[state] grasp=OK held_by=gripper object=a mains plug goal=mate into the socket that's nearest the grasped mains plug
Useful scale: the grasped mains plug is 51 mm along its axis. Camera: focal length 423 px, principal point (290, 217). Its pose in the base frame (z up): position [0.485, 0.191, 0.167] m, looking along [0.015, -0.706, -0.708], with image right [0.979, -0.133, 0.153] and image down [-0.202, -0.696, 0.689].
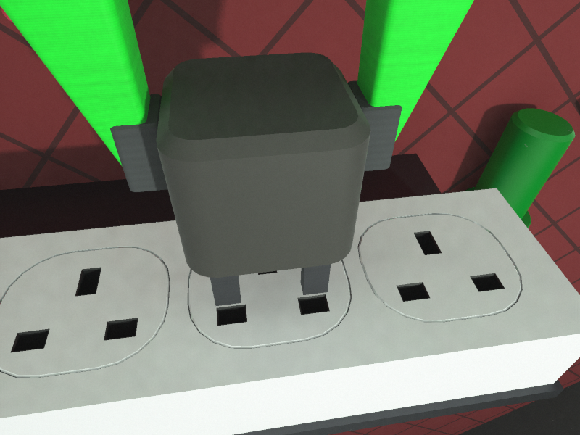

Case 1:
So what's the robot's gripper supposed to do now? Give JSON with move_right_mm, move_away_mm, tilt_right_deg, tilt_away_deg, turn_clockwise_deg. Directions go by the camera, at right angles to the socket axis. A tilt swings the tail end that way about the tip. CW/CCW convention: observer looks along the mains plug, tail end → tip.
{"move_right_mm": 0.2, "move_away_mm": 0.0, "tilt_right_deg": 0, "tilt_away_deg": 0, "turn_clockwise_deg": 0}

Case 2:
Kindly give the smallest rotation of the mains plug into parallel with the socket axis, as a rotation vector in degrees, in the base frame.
[0, 0, 0]

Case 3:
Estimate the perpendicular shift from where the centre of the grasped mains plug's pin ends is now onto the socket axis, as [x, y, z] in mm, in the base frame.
[0.2, 0.0, 0.0]

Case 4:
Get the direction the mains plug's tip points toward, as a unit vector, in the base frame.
[-0.14, -0.99, 0.00]

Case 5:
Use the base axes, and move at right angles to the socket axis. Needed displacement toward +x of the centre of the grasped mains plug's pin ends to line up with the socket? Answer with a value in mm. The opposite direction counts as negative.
0.2
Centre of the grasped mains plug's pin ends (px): (267, 265)
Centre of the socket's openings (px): (268, 281)
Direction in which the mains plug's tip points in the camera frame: [-0.01, 0.72, 0.70]
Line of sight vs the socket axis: 37 degrees
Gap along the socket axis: 7.2 mm
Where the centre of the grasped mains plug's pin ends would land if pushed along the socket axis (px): (268, 281)
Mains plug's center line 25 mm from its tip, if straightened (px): (264, 195)
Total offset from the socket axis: 0.2 mm
